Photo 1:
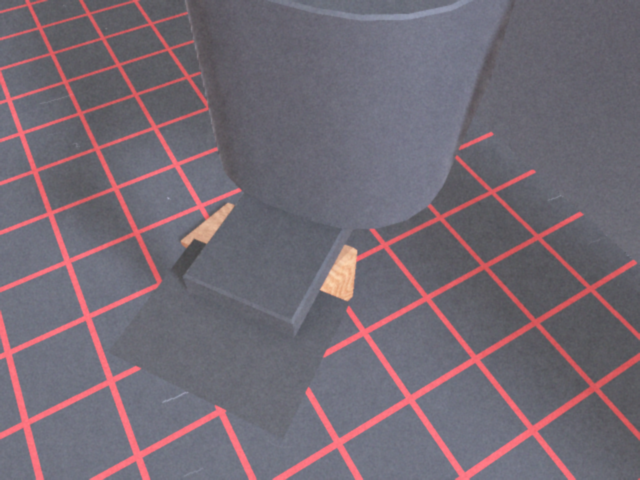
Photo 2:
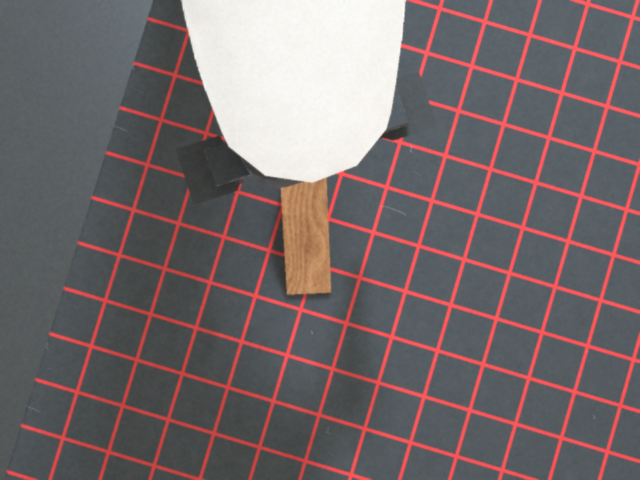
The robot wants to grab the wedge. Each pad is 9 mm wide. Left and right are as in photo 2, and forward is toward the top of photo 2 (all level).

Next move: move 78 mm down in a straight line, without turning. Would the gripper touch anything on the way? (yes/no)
yes
